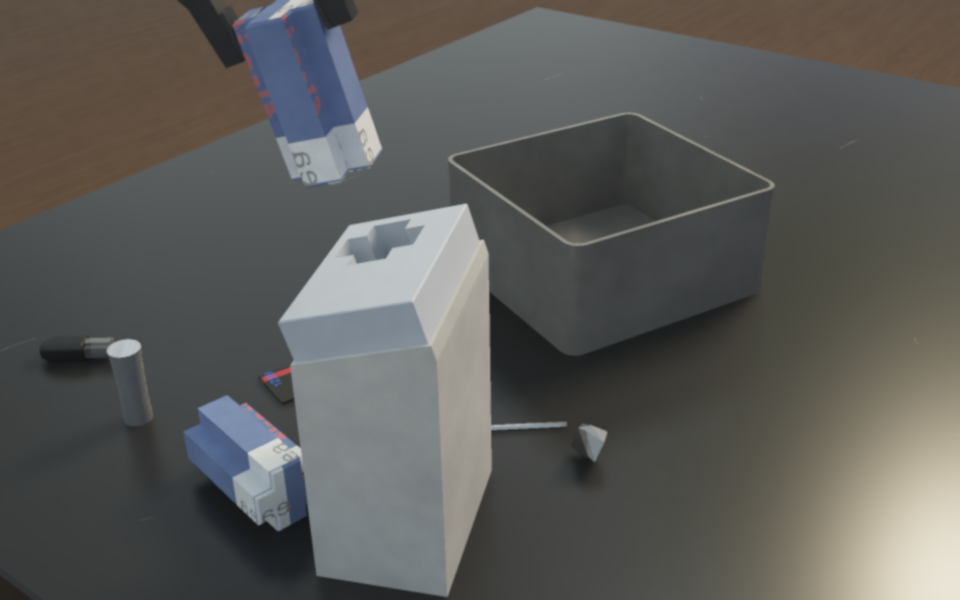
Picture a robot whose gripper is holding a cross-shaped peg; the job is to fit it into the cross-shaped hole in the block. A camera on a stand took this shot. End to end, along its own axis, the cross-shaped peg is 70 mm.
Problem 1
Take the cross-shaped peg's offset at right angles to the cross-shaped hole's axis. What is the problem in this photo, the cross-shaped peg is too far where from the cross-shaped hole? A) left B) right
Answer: A
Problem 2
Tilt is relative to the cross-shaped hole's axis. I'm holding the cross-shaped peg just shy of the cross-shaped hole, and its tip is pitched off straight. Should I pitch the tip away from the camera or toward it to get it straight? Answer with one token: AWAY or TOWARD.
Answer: TOWARD
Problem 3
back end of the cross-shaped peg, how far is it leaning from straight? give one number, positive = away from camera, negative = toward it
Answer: -2°
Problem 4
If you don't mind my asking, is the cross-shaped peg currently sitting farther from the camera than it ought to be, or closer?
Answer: farther
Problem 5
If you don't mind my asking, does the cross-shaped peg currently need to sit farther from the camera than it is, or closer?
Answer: closer
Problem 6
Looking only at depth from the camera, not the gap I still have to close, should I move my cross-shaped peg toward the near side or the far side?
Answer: Toward the near side.
